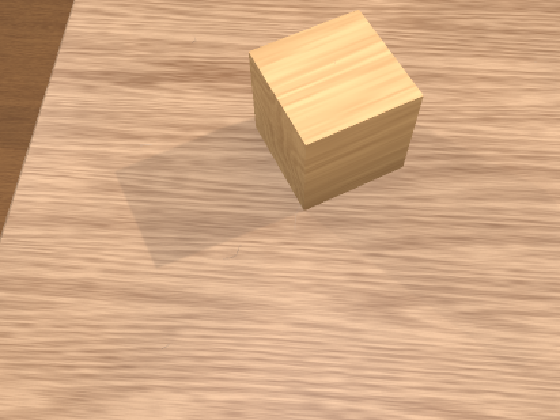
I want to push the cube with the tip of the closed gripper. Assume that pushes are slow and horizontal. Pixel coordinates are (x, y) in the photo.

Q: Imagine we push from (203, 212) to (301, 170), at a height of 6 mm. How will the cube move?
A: It slides, and turns counterclockwise by about 15° (seen from above).
